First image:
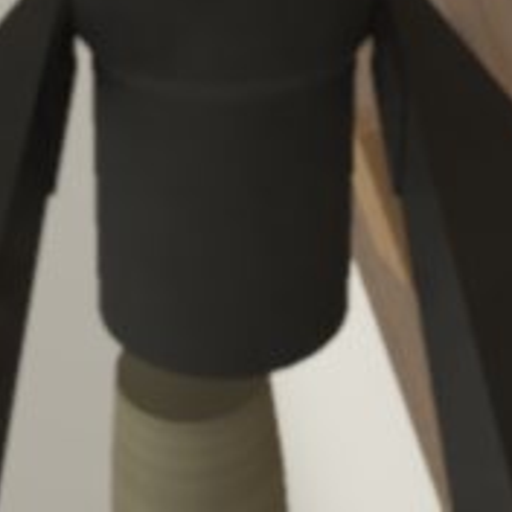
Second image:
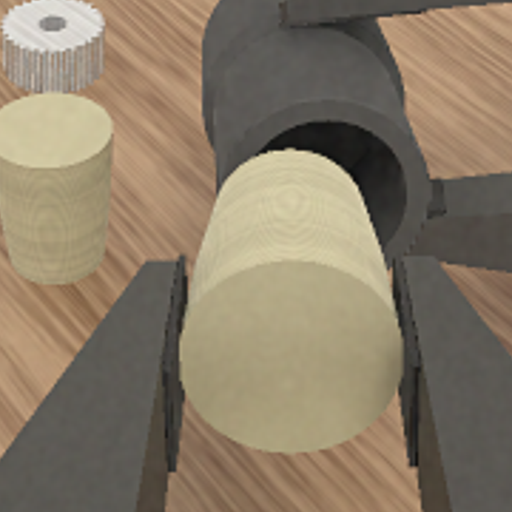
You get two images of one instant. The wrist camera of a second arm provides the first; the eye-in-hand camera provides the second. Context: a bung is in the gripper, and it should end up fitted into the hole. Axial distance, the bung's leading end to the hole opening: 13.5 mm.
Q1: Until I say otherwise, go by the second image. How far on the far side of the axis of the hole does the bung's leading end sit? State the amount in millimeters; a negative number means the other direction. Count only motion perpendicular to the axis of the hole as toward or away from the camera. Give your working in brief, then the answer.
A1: The second image: leading end at [289, 218], hole at [324, 198]
The first image: leading end at [192, 365], hole at [223, 298]
Let g be the gap along the axis, d the offset away from the second image's camera, and s the offset to the right in the second image
s ≈ -5.2 mm
In the second image it looks 1.6 mm out along the axis: 0.42 g + 0.91 d + 0.03 s = 1.6
In the first image it looks 8.0 mm out along the axis: 0.82 g + 0.03 d + 0.57 s = 8.0
Solving: g = 13.5 mm, d = -4.3 mm
Final answer: -4.3

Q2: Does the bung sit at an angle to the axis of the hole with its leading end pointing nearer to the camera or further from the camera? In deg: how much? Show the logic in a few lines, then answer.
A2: Leading end at [289, 218]
30 mm back along its center line: [291, 346]
If it were straight, that would be at [307, 335]
The difference has a component of 8.3 px further from the camera
At about 8.08 px/mm, that's 8.3 / 8.08 = 1.0 mm
Its back end leans asin(1.0 / 30) = 2° that way, so its leading end points nearer to the camera
Final answer: 2° nearer

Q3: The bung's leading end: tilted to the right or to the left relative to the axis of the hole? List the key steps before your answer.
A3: Leading end at [289, 218]
30 mm back along its center line: [291, 346]
If it were straight, that would be at [307, 335]
The difference has a component of 18.3 px to the left
At about 9.21 px/mm, that's 18.3 / 9.21 = 2.0 mm
Its back end leans asin(2.0 / 30) = 4° that way, so its leading end points to the right
Final answer: right

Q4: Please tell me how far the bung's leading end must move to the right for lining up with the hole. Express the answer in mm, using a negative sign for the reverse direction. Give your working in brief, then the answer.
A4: Leading end at [289, 218], hole at [324, 198]
Gap along the axis ≈ 13.5 mm
Pushed straight in, it lands at [283, 177]
Its miss has a component of 36.8 px to the left
Scale that way ≈ 7.15 px/mm
Offset = 36.8 / 7.15 = 5.1 mm
Final answer: 5.1
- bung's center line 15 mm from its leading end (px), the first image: [197, 459]
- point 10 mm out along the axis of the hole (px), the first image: [223, 370]
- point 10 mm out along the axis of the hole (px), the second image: [331, 229]
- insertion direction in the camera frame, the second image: [-0.08, -0.33, 0.94]
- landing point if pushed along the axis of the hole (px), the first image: [191, 272]

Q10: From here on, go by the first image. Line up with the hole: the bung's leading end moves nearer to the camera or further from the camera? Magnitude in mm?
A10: 5.4 mm nearer

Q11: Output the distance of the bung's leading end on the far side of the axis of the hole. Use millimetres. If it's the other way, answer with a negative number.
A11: 5.4
